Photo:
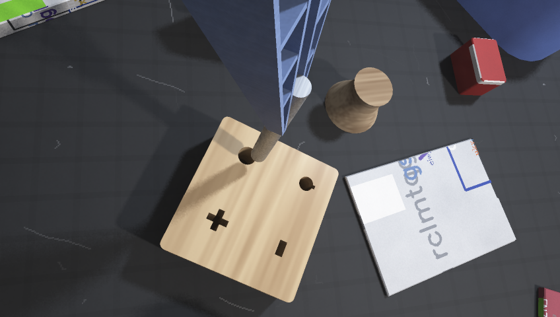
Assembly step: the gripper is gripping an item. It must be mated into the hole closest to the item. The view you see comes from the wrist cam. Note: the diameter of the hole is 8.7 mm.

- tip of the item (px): (258, 154)
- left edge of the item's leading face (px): (250, 154)
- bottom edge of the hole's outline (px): (247, 164)
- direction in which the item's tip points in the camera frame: [-0.22, 0.28, 0.93]
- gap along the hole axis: 10.0 mm
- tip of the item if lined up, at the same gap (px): (251, 149)
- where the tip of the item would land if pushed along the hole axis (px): (254, 160)
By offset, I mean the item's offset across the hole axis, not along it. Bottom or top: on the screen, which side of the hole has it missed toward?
bottom
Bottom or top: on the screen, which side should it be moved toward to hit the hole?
top
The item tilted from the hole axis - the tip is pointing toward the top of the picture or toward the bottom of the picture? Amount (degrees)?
down, 1°
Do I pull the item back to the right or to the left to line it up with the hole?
left
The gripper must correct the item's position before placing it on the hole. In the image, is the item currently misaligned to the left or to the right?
To the right
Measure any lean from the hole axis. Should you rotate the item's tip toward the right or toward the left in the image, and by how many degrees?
Toward the left, 2°
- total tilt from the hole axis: 2°
